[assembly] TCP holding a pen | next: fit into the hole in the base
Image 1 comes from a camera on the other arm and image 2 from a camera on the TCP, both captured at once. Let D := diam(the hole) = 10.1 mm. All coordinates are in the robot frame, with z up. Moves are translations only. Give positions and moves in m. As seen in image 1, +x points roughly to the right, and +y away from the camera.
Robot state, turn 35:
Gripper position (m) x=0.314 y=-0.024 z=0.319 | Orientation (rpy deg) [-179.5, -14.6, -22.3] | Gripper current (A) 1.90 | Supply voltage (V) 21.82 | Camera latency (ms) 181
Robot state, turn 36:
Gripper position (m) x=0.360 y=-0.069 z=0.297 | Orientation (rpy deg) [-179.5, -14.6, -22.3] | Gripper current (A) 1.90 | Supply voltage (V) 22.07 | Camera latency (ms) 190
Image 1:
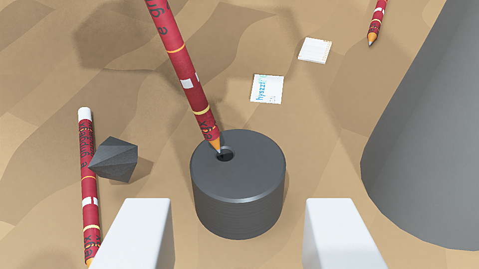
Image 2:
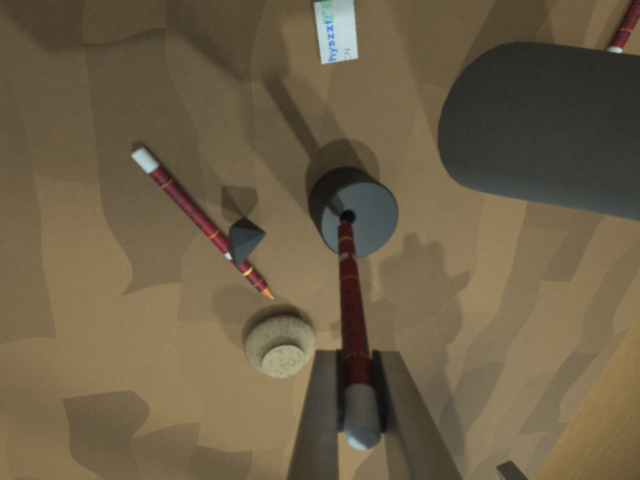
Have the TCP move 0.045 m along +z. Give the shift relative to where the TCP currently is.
x=0.000 y=0.000 z=0.045

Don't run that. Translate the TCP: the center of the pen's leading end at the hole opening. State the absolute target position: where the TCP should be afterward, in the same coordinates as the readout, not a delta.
x=0.363 y=-0.069 z=0.295
